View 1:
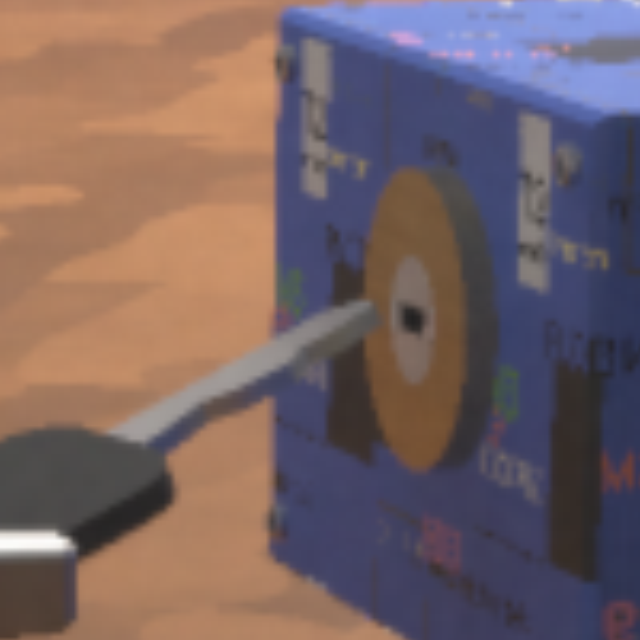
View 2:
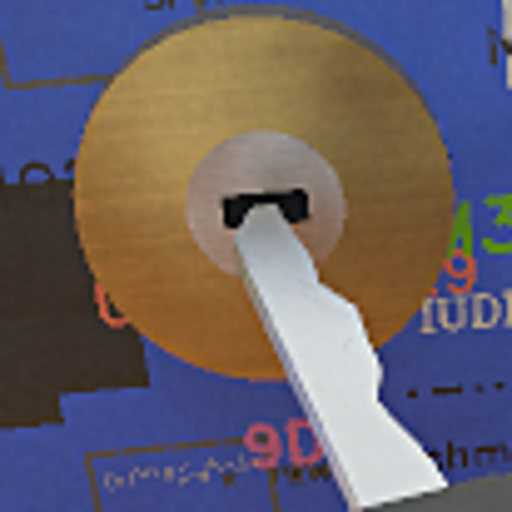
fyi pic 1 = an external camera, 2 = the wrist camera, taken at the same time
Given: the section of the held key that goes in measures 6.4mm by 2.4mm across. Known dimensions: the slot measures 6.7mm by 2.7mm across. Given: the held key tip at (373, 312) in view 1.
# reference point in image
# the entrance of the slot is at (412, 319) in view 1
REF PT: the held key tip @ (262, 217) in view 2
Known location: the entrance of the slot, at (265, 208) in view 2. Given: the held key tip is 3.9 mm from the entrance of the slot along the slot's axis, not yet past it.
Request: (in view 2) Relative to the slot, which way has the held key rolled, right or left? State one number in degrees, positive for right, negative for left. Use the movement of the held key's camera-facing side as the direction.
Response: +4

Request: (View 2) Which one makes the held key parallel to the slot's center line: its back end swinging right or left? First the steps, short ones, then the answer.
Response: Tip at (262, 217)
30 mm back along its center line: (403, 503)
If it were straight, that would be at (251, 395)
The difference has a component of 163.0 px right
At about 15.2 px/mm, that's 163.0 / 15.2 = 10.7 mm
Its back end leans asin(10.7 / 30) = 21° that way, so its tip points left
Answer: Left

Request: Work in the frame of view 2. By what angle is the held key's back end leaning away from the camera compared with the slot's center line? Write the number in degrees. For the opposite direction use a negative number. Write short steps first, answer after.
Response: Tip at (262, 217)
30 mm back along its center line: (403, 503)
If it were straight, that would be at (251, 395)
The difference has a component of 120.6 px away from the camera
At about 13.45 px/mm, that's 120.6 / 13.45 = 9.0 mm
Its back end leans asin(9.0 / 30) = 17° that way, so its tip points toward the camera
Answer: +17

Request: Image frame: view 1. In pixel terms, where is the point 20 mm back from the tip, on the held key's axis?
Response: (211, 402)

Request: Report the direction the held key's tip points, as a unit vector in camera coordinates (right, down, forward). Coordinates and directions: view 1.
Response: [0.86, -0.44, 0.28]

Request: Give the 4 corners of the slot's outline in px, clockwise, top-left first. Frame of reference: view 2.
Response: (220, 196), (306, 188), (310, 221), (225, 229)

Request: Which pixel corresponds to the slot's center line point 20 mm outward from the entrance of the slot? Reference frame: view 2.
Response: (259, 315)

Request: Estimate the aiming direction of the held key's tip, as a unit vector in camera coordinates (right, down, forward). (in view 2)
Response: [-0.38, -0.77, 0.51]

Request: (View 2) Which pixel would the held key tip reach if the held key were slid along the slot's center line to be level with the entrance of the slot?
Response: (263, 198)

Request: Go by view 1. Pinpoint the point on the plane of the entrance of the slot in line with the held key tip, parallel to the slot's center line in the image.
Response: (412, 311)
